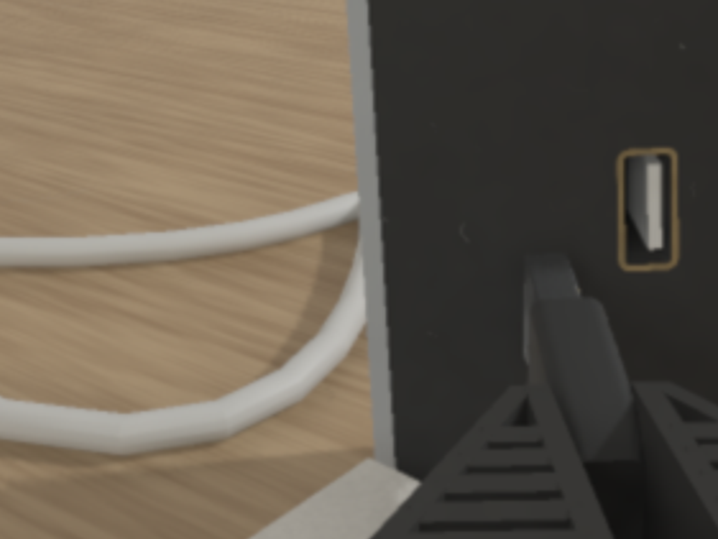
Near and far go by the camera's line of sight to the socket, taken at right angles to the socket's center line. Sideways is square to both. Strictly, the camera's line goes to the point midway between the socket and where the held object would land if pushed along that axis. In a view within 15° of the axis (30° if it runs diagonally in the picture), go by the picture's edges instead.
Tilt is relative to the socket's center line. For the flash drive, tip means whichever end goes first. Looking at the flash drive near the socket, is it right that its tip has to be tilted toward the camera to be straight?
No
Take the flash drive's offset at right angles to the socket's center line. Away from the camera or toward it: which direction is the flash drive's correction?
Toward the camera.
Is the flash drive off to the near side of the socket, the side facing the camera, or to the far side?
far
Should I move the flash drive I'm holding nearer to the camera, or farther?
I should move it nearer.
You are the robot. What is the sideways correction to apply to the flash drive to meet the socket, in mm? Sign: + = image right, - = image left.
+13.9 mm
